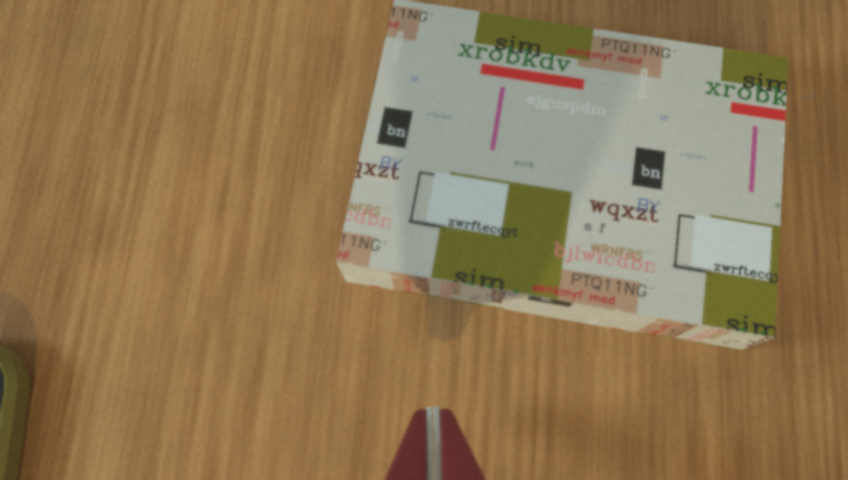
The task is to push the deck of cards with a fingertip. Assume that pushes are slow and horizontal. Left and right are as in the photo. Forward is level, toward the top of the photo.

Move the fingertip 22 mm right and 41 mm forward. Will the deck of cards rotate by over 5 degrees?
No
